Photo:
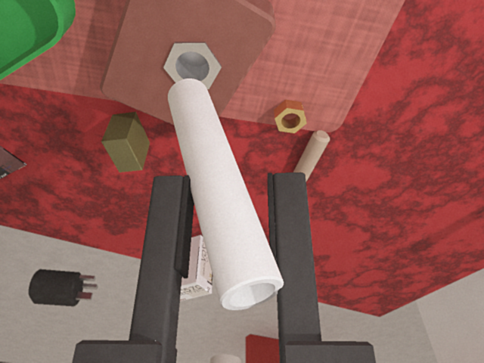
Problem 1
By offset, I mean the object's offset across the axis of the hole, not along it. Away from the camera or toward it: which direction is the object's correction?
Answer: Away from the camera.
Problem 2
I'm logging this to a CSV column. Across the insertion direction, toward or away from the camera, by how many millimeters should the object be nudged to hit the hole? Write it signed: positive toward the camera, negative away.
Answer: -8.5
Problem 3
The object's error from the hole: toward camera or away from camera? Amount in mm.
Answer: Toward camera, 8.5 mm.
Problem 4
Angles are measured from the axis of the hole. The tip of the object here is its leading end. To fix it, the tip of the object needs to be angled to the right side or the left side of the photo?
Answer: It needs to be angled to the right side.
